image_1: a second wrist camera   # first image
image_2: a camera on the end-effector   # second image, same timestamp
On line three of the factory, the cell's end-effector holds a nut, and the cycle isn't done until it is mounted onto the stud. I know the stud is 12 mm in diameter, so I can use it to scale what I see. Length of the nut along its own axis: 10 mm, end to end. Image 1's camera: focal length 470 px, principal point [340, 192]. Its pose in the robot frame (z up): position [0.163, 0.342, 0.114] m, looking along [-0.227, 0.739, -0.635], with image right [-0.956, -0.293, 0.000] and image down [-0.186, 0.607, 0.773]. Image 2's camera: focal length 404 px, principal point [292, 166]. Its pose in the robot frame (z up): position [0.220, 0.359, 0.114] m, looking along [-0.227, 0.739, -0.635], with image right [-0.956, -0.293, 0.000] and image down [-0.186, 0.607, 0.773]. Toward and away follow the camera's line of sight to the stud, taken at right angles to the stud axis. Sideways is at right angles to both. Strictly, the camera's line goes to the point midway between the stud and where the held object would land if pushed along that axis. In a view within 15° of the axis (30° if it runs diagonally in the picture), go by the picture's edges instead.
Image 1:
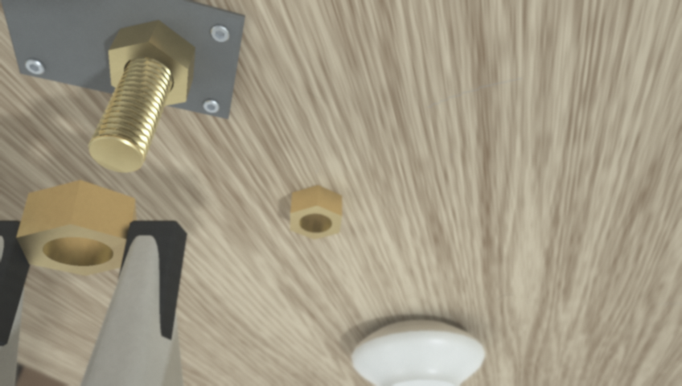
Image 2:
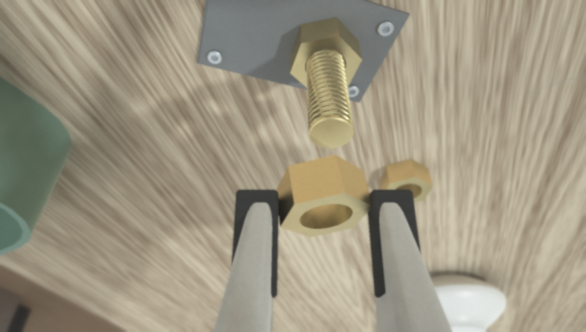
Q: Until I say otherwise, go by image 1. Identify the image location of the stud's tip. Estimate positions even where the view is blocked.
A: [115, 156]

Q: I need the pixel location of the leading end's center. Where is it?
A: [87, 209]

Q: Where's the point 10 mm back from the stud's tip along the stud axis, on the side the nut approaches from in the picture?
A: [101, 190]

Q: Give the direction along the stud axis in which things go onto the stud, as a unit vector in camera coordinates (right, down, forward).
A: [0.00, -0.77, 0.63]

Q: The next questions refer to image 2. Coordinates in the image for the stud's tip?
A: [331, 134]

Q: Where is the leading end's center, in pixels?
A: [318, 180]

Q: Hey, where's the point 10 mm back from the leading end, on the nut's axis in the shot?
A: [325, 216]

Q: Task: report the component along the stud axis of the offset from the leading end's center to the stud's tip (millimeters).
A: 12

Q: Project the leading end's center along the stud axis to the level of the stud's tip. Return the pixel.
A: [316, 143]

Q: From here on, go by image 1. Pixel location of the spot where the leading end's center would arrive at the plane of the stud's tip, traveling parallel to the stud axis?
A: [105, 166]

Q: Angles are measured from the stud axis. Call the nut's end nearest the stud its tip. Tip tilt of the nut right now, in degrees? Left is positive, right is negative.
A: +9.8°

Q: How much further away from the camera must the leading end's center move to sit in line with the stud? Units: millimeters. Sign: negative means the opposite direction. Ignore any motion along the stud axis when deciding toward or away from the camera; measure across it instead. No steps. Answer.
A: -5

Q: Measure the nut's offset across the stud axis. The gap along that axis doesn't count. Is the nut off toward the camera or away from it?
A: away

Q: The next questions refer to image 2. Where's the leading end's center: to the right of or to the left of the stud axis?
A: Left

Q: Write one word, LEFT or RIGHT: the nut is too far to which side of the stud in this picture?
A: LEFT
